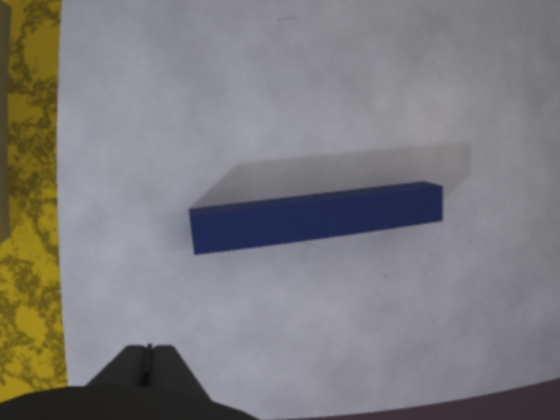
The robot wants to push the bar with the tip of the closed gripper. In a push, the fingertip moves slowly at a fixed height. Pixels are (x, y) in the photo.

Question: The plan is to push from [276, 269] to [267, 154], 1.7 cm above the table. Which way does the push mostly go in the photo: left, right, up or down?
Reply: up

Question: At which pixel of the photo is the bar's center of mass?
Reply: [322, 215]

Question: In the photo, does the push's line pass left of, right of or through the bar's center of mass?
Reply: Left of it

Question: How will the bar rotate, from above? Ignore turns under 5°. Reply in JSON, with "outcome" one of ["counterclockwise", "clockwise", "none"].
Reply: {"outcome": "clockwise"}
